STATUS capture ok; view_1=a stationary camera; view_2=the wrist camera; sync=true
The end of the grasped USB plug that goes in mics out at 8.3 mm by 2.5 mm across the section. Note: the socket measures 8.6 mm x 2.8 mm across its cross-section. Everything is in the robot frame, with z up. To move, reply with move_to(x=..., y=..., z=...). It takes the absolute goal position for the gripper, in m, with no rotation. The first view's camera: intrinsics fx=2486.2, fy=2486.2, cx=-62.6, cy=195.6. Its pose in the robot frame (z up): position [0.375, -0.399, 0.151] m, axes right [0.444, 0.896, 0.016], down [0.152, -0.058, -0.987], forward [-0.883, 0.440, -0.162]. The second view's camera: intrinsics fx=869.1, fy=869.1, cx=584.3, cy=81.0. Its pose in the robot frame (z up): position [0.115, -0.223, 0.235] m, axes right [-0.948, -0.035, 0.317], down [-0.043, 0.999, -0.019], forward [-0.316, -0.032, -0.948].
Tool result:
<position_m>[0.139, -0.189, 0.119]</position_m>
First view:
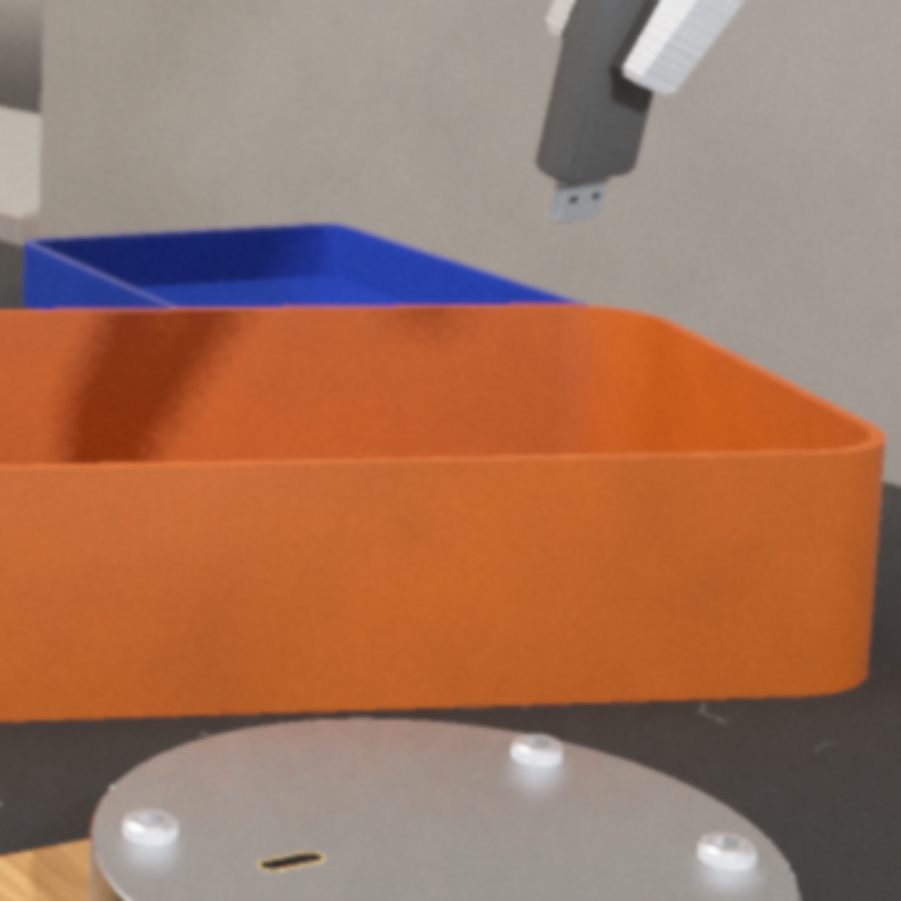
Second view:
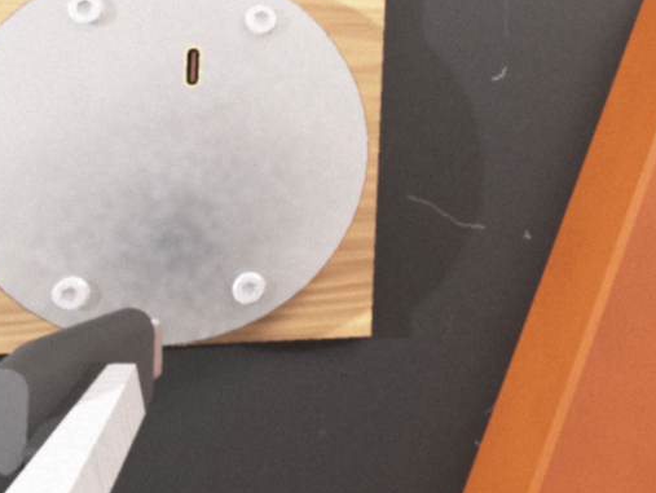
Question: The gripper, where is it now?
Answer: [0.139, -0.189, 0.119]
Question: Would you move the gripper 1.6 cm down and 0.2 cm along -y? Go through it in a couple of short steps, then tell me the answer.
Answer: Now at [0.139, -0.189, 0.119]
Move by [0.000, -0.002, -0.016]
x: 0.139 + 0.000 = 0.139
y: -0.189 - 0.002 = -0.191
z: 0.119 - 0.016 = 0.103
So: move_to(x=0.139, y=-0.191, z=0.103)
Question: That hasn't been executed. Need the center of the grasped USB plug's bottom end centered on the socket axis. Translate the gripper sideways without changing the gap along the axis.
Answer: move_to(x=0.144, y=-0.232, z=0.119)
